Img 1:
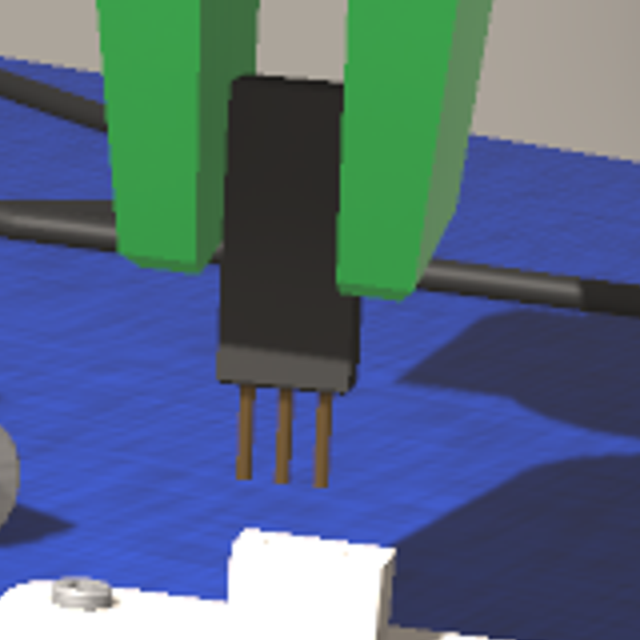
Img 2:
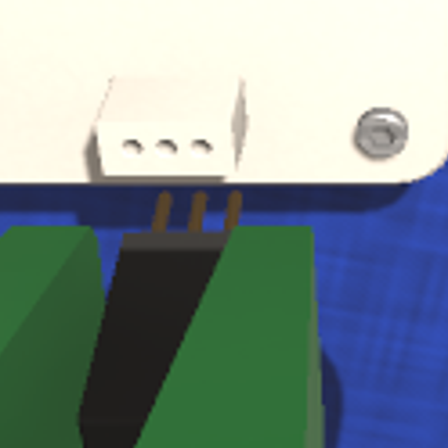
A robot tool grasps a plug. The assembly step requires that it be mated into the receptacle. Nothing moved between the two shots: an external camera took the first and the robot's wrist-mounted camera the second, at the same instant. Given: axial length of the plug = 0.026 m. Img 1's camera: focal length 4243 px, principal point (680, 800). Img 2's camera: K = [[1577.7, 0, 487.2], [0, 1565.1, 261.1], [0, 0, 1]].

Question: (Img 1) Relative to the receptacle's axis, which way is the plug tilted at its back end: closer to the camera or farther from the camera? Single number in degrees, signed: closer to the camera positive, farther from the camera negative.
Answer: 0
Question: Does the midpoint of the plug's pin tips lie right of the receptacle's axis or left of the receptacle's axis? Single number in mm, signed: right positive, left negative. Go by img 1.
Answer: -2
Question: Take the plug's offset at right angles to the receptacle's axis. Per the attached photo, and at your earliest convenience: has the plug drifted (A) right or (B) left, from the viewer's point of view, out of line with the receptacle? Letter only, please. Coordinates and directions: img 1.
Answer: B
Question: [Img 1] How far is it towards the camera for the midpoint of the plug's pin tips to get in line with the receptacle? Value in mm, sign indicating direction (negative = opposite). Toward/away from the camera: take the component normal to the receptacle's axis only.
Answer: +2
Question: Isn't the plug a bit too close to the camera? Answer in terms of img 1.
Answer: No
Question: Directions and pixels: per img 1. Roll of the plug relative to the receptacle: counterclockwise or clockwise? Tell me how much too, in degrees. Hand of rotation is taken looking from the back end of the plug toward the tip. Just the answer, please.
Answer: 0°
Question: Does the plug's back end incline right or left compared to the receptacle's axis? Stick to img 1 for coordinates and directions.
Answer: Left
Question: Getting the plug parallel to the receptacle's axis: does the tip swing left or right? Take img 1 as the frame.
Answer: Left
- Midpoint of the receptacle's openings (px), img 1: (314, 547)
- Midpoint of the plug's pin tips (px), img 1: (282, 482)
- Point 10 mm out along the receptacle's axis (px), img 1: (328, 396)
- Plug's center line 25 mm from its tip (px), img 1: (301, 96)
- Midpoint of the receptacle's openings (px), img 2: (166, 149)
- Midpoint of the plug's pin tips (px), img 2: (200, 197)
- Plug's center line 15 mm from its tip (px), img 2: (175, 326)
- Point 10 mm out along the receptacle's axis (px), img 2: (142, 227)
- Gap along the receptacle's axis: 4 mm
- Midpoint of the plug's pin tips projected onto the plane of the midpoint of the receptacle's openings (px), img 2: (207, 170)
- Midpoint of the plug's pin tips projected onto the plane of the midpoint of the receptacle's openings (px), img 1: (277, 535)
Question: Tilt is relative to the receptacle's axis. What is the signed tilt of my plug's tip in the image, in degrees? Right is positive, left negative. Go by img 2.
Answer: -2°
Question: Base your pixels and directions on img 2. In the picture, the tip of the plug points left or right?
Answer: left
